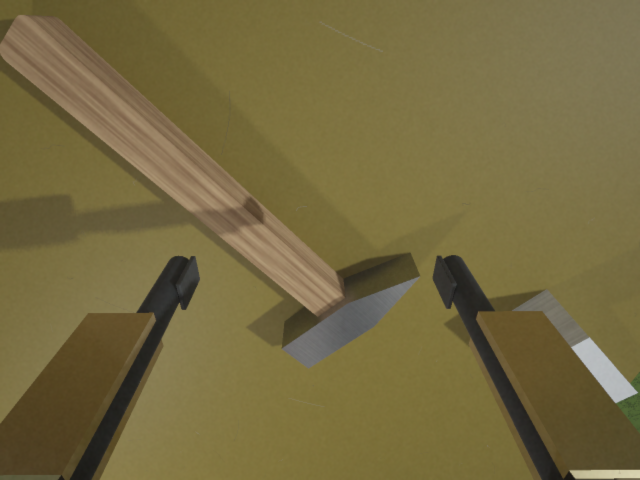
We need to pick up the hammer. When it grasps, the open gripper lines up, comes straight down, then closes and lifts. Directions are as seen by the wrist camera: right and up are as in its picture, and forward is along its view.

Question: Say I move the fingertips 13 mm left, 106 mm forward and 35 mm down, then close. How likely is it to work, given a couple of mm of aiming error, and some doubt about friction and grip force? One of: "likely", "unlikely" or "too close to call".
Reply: unlikely

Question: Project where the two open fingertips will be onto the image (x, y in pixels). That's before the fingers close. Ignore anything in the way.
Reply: [231, 307] and [366, 306]
